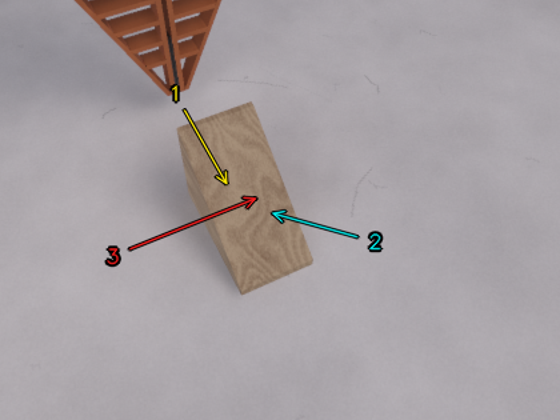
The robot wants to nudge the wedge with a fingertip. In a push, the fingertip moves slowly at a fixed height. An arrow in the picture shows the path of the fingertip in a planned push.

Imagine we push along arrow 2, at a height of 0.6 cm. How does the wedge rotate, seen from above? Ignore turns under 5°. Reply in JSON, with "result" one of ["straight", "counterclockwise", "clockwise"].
{"result": "clockwise"}
